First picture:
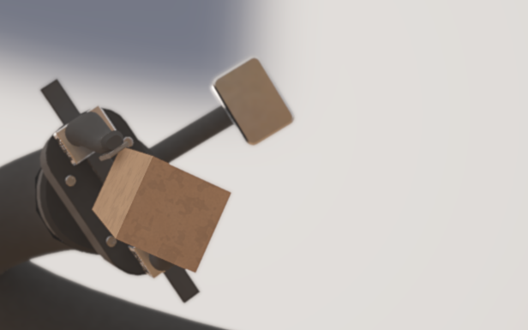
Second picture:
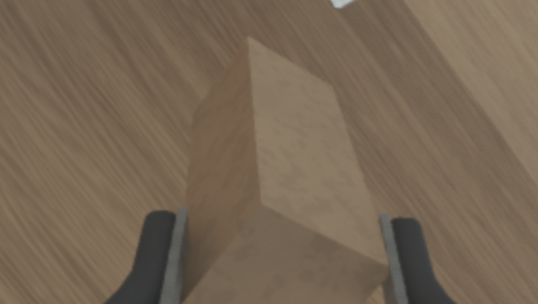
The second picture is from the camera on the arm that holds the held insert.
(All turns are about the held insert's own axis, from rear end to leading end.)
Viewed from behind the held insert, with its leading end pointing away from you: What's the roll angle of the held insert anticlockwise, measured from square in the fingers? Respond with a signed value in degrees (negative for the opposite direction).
-32
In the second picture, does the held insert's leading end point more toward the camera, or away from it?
away
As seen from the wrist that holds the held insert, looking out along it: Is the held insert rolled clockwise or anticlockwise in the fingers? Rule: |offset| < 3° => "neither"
clockwise
